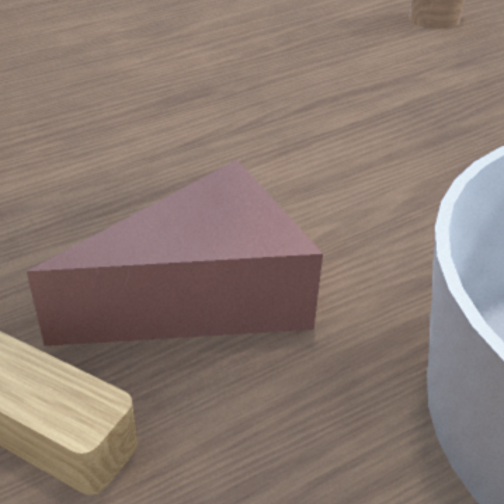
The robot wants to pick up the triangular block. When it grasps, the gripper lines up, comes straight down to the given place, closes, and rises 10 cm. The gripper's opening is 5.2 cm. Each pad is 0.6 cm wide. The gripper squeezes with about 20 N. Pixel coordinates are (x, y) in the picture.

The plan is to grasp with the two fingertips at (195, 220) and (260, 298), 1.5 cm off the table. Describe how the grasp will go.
A finger hits the triangular block on the way in.
